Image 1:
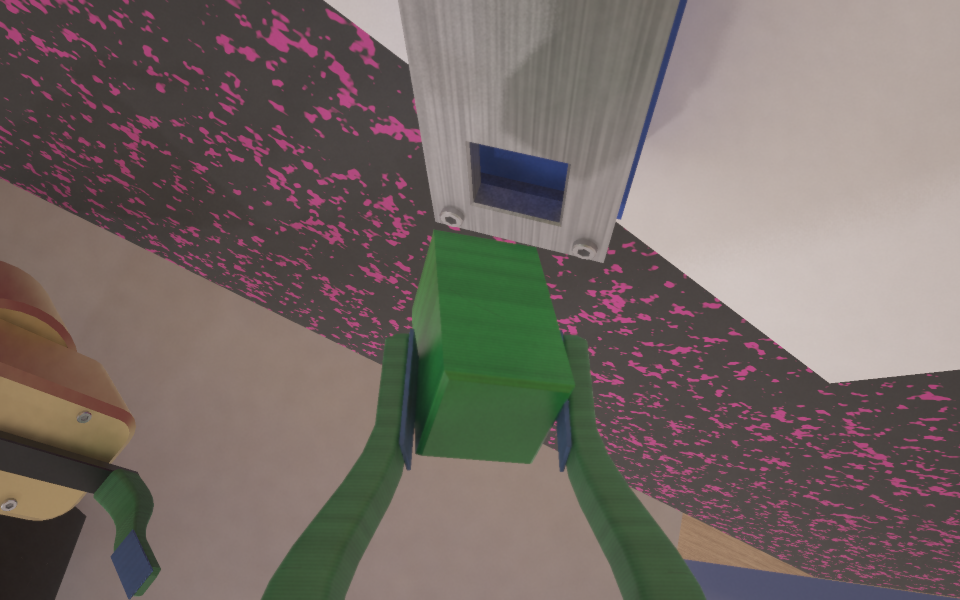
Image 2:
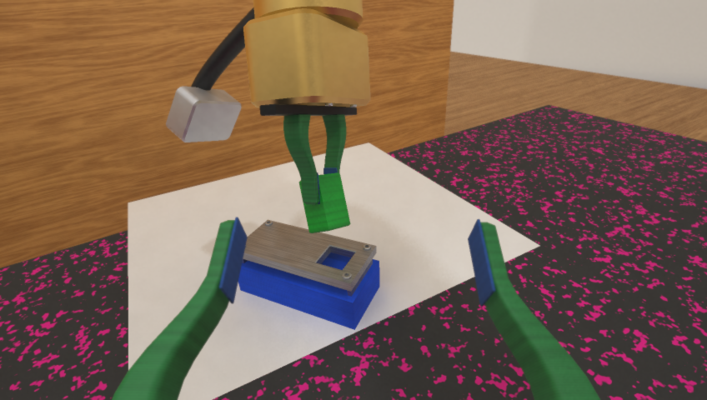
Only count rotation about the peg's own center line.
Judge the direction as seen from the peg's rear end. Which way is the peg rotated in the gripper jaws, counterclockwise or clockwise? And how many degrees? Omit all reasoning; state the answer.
clockwise, 16°

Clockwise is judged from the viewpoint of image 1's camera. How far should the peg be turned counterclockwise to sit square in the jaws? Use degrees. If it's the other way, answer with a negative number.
+16

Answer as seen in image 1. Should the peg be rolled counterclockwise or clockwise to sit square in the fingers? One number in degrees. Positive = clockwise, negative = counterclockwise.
-16
